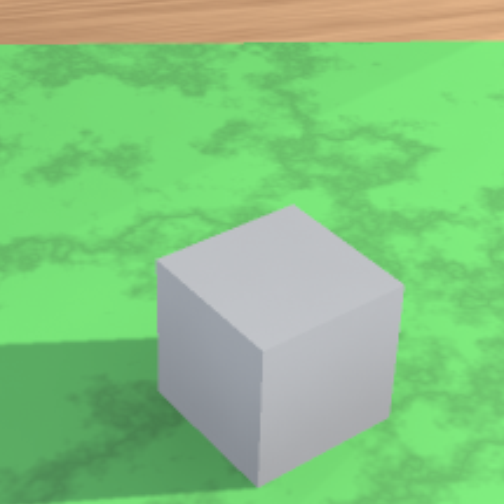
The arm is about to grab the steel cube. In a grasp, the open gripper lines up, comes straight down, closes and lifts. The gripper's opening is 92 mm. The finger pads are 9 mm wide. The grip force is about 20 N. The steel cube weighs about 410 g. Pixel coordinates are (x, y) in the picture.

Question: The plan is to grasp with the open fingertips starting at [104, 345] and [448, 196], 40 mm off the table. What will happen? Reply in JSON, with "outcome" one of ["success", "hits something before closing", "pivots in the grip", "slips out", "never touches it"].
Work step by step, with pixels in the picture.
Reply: Way in: clear.
Between the pads: nothing. They close 2 mm short of it.
Answer: {"outcome": "never touches it"}
